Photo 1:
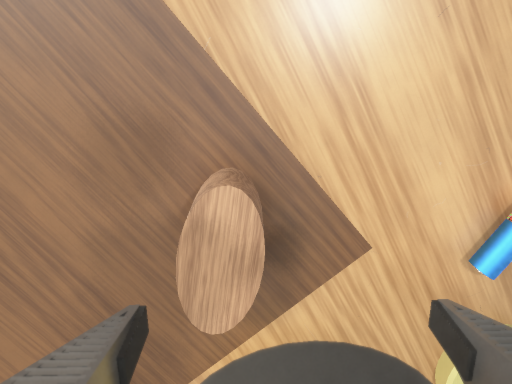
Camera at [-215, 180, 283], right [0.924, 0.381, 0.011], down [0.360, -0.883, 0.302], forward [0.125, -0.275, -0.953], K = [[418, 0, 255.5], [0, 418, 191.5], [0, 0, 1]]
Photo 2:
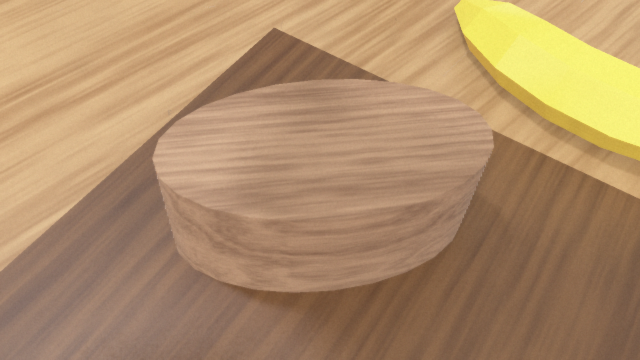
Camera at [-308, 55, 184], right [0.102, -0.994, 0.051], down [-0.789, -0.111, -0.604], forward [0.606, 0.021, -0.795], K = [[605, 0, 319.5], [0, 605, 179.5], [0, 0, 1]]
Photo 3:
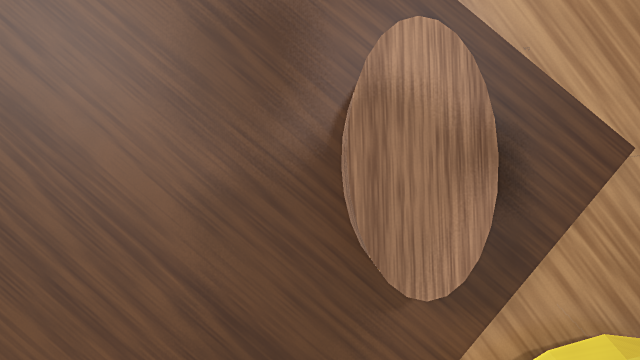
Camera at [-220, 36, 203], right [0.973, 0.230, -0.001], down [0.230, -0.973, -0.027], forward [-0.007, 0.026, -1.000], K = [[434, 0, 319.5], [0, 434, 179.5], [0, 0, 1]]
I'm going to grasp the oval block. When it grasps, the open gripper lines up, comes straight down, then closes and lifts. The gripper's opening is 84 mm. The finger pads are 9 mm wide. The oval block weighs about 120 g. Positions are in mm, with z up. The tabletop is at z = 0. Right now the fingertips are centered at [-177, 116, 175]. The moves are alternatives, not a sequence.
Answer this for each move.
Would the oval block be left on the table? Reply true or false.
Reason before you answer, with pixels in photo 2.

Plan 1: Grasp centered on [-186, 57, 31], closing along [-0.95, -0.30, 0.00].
Open fingertips: [303, 77] and [359, 281]
Their height above the table: 31 mm
Way in: clear.
The fingers overlap it by 13 mm from their tips.
Width at the pads: 55 mm
Once gripped, the pads press on it head-on.
Weight: about 120 g
Center of mass: [324, 185], 2 mm horizontally from the middle of where it's gripped
The pads can hold that.
Answer: false

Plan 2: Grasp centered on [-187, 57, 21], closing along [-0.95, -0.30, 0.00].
Open fingertips: [300, 100] and [353, 302]
Their height above the table: 21 mm
Way in: clear.
The fingers overlap it by 23 mm from their tips.
Width at the pads: 55 mm
Once gripped, the pads press on it head-on.
Weight: about 120 g
Center of mass: [324, 185], 1 mm horizontally from the middle of where it's gripped
The pads can hold that.
Answer: false

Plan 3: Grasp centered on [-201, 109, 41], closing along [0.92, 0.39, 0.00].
Open fingertips: [133, 73] and [174, 292]
Their height above the table: 41 mm
Way in: clear.
The fingers overlap it by 3 mm from their tips.
They meet a corner or a slope.
That's too steep for friction to hold.
Answer: true

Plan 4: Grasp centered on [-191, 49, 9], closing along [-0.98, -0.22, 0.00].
Open fingertips: [329, 130] and [365, 336]
Their height above the table: 9 mm
Way in: clear.
The fingers overlap it by 34 mm from their tips.
Width at the pads: 55 mm
Once gripped, the pads press on it head-on.
Weight: about 120 g
Center of mass: [324, 185], 7 mm horizontally from the middle of where it's gripped
The pads can hold that.
Answer: false

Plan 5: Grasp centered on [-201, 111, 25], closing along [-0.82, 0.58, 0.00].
Open fingertips: [35, 285] and [246, 126]
Their height above the table: 25 mm
Way in: a finger hits the oval block at [254, 94].
Answer: true

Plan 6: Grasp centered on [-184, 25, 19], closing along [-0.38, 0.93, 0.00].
Open fingertips: [299, 221] and [528, 171]
Their height above the table: 19 mm
Way in: a finger hits the oval block at [296, 165].
Answer: true

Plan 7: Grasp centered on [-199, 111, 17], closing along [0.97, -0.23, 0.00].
Open fingertips: [88, 319] and [213, 120]
Their height above the table: 17 mm
Way in: clear.
The fingers overlap it by 27 mm from their tips.
They meet a corner or a slope.
That's too steep for friction to hold.
Answer: true

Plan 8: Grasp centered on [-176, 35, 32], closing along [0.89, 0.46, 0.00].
Open fingertips: [347, 67] and [461, 253]
Their height above the table: 32 mm
Way in: clear.
The fingers overlap it by 11 mm from their tips.
Width at the pads: 51 mm
Once gripped, the pads press on it about 15° from head-on.
Weight: about 120 g
Center of mass: [324, 185], 25 mm horizontally from the middle of where it's gripped
The pads can hold that.
Answer: false
